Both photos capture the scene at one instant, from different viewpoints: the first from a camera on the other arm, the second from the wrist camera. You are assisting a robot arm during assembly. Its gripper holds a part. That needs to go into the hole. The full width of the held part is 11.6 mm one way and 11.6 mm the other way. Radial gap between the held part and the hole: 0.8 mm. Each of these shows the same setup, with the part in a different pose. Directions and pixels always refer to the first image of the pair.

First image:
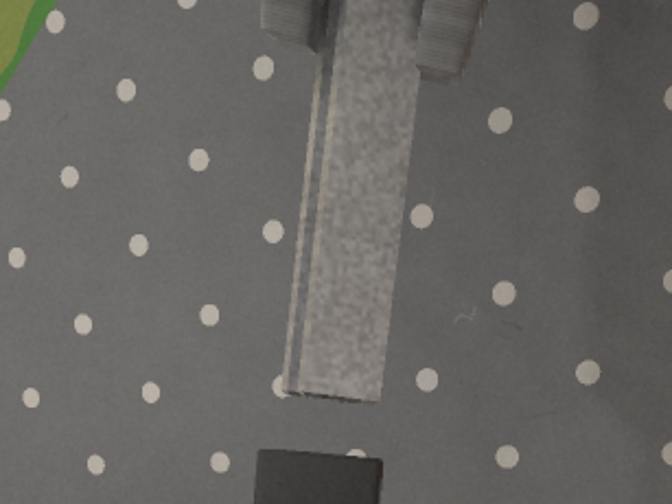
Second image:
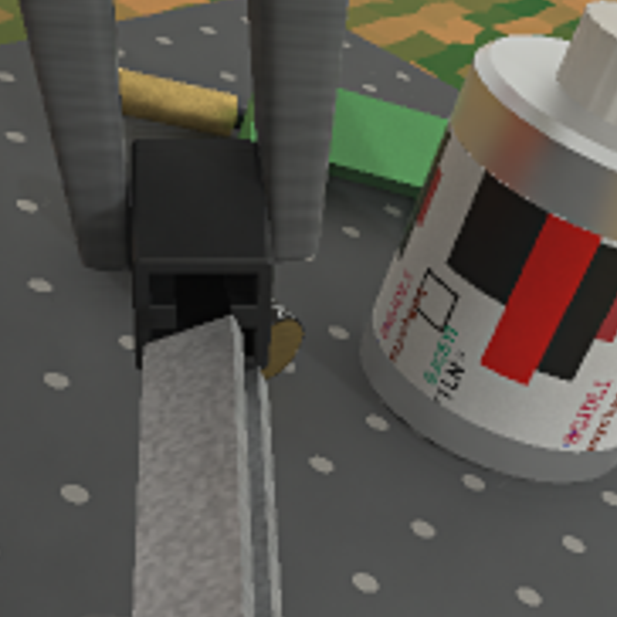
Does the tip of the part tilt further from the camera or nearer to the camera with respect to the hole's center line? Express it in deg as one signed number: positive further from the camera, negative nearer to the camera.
+2
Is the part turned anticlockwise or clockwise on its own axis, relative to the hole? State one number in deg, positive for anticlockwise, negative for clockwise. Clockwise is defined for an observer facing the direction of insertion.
+24

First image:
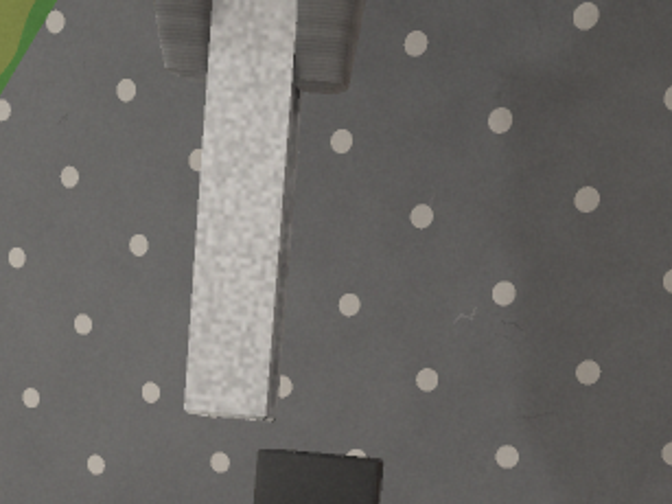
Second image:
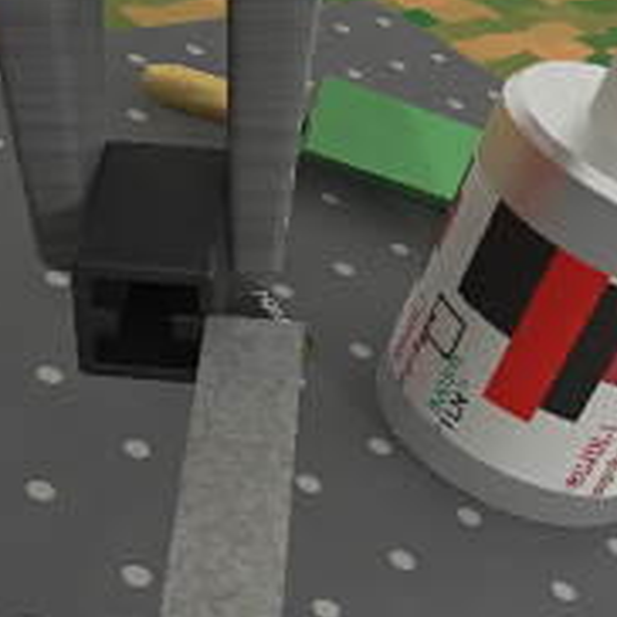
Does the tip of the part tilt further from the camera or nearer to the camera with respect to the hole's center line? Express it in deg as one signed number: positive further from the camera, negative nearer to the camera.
0
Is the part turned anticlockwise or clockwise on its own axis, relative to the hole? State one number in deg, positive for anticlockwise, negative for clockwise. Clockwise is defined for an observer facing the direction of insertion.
0
